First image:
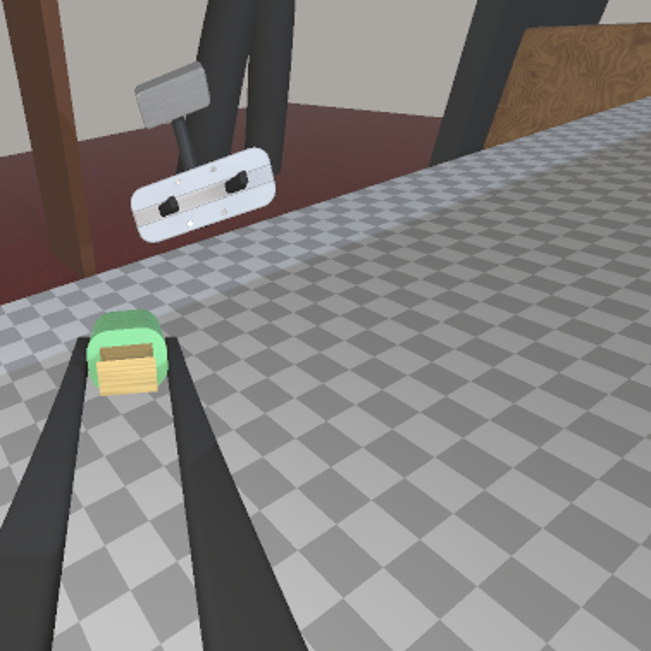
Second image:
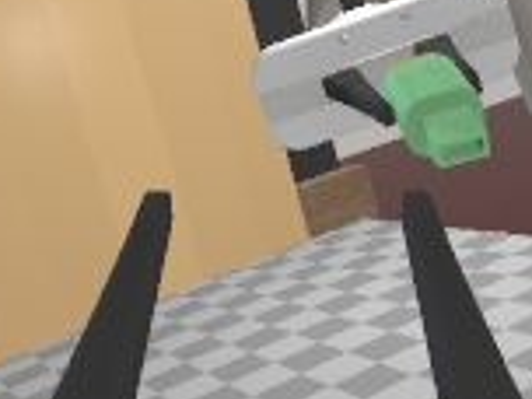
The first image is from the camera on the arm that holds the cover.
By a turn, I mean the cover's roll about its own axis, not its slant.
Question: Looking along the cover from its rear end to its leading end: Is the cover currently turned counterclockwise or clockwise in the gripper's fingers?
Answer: counterclockwise
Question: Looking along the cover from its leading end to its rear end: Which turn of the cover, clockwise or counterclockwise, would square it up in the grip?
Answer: counterclockwise
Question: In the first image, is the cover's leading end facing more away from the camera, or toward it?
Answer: away
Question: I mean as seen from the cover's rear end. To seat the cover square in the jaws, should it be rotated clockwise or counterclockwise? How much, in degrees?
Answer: 5.3 deg clockwise
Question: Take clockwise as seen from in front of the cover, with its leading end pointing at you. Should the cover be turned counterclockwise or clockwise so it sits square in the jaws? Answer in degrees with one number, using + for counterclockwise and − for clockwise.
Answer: +5.3
